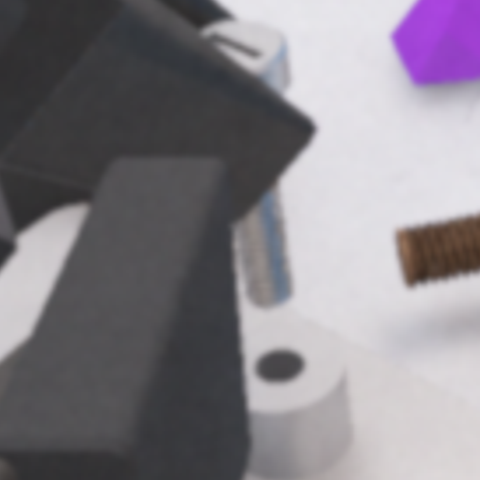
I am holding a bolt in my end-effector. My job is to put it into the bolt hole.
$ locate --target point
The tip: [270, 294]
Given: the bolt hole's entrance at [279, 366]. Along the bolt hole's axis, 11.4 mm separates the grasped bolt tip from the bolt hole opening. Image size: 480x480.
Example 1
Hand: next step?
It's lined up and straight, so push it straight in.
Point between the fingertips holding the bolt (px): [257, 138]
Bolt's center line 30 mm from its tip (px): [240, 84]
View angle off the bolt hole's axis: 48°
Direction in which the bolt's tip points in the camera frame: [0.02, 0.75, 0.66]
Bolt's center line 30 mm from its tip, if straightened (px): [241, 84]
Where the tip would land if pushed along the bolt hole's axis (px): [280, 365]
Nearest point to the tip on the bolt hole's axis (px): [269, 294]
